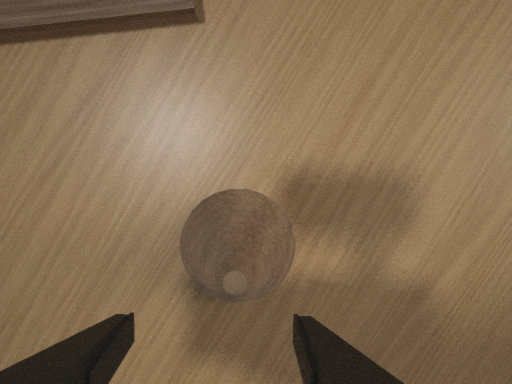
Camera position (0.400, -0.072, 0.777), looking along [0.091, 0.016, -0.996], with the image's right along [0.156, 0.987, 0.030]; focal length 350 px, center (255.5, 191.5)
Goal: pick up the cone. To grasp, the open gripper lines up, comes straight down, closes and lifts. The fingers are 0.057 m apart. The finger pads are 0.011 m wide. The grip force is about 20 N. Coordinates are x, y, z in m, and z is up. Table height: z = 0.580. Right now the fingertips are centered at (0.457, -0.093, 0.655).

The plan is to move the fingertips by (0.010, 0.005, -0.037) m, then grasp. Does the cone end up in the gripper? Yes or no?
No

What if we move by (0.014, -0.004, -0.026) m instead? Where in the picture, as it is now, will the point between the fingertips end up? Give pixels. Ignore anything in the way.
(217, 331)

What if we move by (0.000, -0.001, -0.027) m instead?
(217, 298)
